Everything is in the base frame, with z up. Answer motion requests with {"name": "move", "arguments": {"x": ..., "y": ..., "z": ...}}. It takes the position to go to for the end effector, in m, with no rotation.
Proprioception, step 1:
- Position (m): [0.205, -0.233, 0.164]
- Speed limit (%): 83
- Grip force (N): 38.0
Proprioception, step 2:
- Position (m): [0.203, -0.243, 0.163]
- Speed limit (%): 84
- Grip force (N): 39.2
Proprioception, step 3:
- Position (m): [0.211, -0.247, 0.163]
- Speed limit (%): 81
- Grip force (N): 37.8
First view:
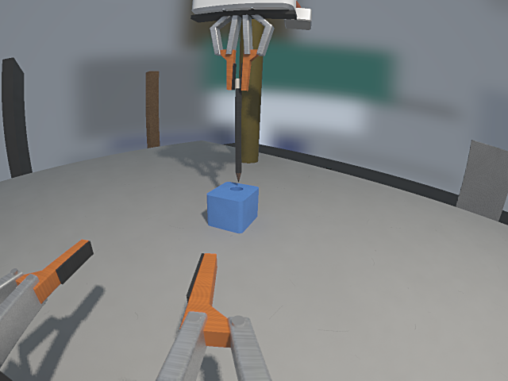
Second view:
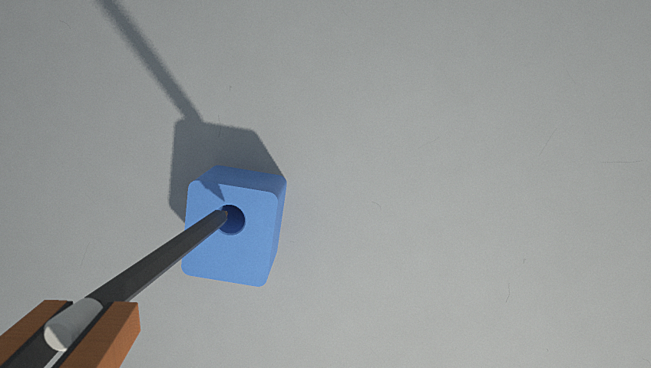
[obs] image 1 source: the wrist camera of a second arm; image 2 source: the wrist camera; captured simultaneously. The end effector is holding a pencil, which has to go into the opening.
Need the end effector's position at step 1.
[0.205, -0.233, 0.164]

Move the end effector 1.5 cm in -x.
{"name": "move", "arguments": {"x": 0.196, "y": -0.247, "z": 0.163}}
